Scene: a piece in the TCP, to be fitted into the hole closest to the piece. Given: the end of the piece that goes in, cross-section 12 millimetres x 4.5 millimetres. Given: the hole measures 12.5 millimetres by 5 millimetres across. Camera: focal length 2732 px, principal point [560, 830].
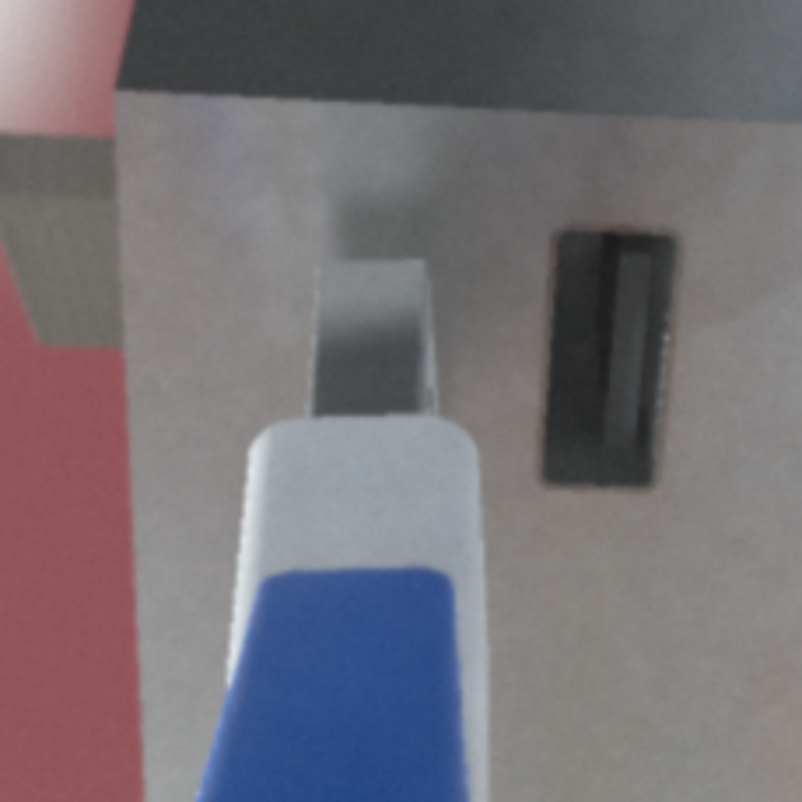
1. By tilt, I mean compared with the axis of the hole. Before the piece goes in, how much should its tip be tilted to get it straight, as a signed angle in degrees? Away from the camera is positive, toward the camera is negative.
+4.3°
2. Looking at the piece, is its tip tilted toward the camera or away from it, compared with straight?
toward
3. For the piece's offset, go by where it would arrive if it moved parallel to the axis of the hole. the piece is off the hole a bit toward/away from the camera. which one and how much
toward, 0.6 mm
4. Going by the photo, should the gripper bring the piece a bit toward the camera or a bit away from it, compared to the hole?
A bit away from the camera, 0.6 mm.
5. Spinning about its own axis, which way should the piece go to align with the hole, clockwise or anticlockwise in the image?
It should go clockwise.
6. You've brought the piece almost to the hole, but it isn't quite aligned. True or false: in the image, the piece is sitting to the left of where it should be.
True
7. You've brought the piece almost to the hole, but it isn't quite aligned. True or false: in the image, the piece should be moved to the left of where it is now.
False
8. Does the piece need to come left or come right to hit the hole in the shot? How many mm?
Right, 9.5 mm
